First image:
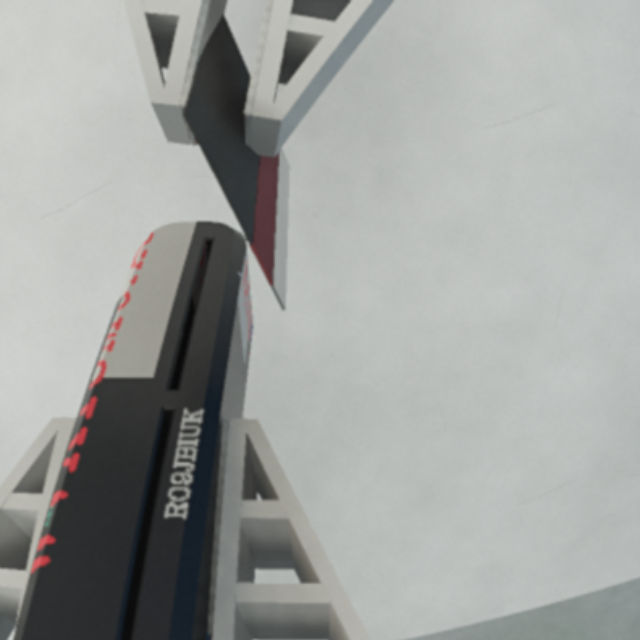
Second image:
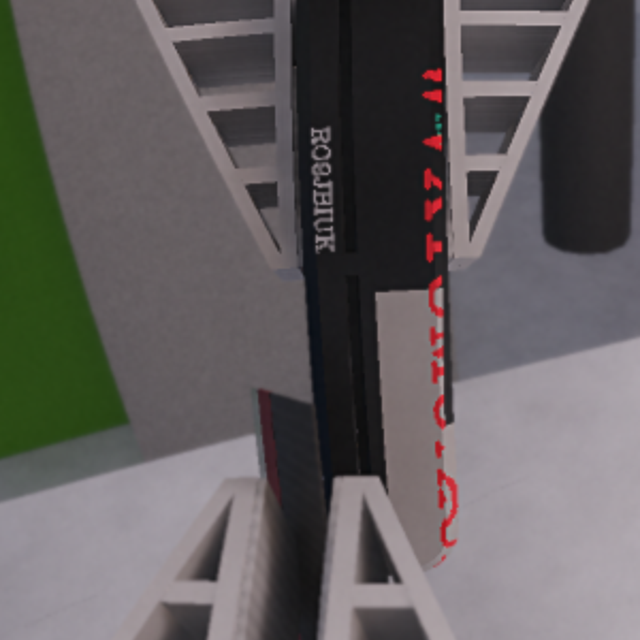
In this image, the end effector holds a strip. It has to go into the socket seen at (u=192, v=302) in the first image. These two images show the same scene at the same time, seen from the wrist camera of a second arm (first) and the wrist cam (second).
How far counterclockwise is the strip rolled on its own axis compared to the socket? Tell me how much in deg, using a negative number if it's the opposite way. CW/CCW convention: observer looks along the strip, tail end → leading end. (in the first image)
0

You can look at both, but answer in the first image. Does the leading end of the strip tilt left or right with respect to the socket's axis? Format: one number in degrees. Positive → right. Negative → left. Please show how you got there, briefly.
Leading end at (286, 229)
20 mm back along its center line: (225, 95)
If it were straight, that would be at (281, 76)
The difference has a component of 58.0 px left
At about 9.32 px/mm, that's 58.0 / 9.32 = 6.2 mm
Its tail end leans asin(6.2 / 20) = 18° that way, so its leading end points right
Answer: 18

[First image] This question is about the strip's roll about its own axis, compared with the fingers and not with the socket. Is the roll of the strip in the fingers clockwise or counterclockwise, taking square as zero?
counterclockwise

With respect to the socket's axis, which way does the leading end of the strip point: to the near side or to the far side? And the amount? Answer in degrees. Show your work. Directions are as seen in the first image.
If it were straight, the strip would be seen about 59° from end-on
It's seen about 53° from end-on
Its tail end leans 59 - 53 = 6° to the near side, so its leading end points to the far side
Answer: far side, 6°

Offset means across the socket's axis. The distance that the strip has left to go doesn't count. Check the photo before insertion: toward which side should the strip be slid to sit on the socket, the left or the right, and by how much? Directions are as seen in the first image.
The left, 12.0 mm

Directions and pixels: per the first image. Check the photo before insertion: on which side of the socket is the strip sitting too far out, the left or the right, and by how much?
The right, 12.0 mm

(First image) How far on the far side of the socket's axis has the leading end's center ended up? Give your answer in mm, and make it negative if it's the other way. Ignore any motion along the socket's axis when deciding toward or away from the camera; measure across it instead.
8.2
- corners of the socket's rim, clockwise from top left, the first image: (205, 239), (212, 238), (177, 386), (169, 386)
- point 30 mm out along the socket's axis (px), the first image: (160, 53)
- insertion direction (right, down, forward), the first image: [0.00, 0.70, 0.71]
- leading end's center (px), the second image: (267, 518)
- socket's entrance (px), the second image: (359, 411)
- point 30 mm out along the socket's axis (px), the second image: (365, 513)
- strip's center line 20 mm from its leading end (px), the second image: (313, 564)
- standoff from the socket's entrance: 3.9 mm
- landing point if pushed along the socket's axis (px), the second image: (270, 505)
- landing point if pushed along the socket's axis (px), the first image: (287, 254)

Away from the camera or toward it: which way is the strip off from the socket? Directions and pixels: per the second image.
away

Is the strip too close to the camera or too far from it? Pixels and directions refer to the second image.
Too far

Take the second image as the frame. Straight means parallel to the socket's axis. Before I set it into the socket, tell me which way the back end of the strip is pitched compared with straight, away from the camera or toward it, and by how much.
Toward the camera by 12°
